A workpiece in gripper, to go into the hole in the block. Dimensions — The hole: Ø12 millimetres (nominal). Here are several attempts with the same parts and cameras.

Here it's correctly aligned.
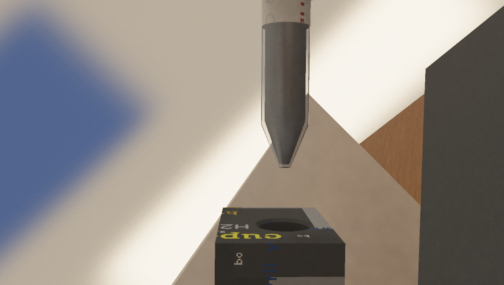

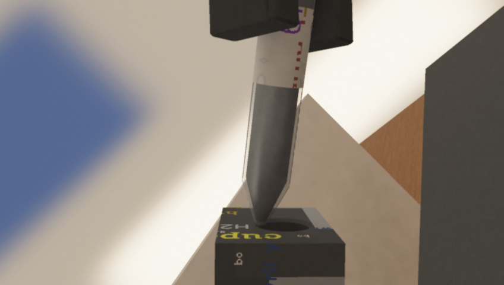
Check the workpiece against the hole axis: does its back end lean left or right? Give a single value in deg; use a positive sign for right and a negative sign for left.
6
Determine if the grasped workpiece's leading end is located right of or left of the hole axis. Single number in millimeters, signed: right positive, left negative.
-5.3
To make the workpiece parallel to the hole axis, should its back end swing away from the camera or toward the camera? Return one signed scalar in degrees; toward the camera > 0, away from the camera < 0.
-9
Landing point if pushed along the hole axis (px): [260, 225]
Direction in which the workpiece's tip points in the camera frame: [-0.11, 0.97, 0.21]

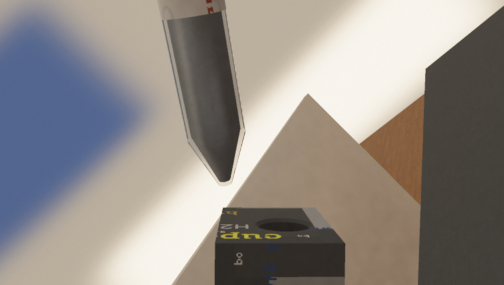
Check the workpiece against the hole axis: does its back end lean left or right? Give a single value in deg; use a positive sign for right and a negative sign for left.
-8
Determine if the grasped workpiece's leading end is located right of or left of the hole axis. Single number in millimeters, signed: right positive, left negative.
-12.5
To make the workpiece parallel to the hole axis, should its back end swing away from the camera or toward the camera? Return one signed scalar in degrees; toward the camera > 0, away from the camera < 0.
-18
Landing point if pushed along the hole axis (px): [225, 243]
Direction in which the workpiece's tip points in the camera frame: [0.15, 0.92, 0.35]

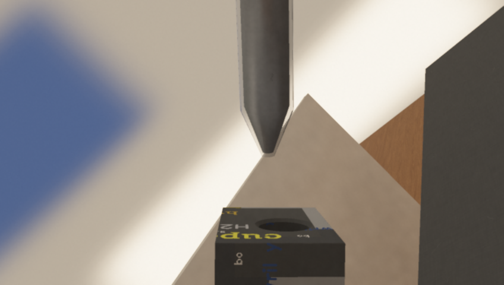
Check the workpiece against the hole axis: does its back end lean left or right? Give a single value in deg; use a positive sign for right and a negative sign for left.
-2
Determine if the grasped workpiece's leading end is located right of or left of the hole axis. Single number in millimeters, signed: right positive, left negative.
-3.6
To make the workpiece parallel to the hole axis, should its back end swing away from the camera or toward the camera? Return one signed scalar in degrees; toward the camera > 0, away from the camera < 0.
-13
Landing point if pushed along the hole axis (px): [267, 234]
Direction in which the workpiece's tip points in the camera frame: [0.03, 0.96, 0.27]

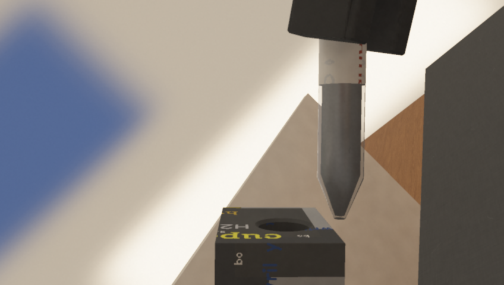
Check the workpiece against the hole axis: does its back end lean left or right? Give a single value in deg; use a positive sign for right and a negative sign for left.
0
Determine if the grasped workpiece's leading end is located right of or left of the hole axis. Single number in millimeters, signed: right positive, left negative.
13.2
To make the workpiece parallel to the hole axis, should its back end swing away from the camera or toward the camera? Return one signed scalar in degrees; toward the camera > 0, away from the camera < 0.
0
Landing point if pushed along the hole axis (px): [339, 221]
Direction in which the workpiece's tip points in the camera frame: [-0.01, 1.00, 0.05]

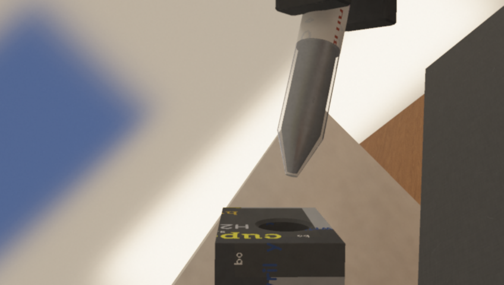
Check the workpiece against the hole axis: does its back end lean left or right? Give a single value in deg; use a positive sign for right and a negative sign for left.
11
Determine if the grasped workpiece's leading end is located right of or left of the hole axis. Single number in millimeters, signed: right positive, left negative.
1.7
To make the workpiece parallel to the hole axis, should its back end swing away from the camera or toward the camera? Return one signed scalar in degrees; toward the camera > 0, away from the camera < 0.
18
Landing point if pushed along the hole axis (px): [290, 225]
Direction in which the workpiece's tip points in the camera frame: [-0.22, 0.95, -0.23]

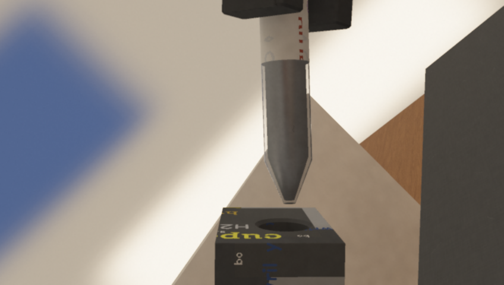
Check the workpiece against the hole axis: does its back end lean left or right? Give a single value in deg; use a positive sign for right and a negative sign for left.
-2
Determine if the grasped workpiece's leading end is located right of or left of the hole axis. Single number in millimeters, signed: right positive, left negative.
1.3
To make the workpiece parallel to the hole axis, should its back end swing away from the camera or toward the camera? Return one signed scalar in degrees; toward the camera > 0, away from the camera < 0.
2
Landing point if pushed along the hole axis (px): [289, 225]
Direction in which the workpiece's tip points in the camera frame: [0.03, 1.00, 0.02]

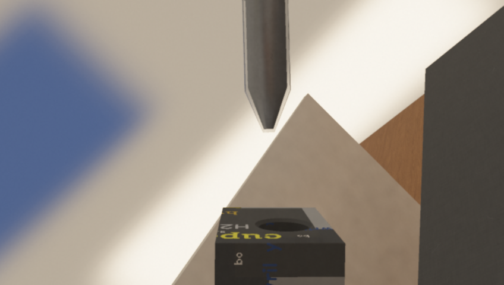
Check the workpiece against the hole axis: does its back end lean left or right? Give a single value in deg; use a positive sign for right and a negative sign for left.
-2
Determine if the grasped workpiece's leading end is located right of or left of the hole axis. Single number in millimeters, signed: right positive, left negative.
-3.7
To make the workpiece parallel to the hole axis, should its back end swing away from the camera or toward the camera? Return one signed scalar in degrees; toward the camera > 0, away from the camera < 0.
1
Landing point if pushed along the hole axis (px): [268, 220]
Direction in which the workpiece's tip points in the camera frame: [0.03, 1.00, 0.03]
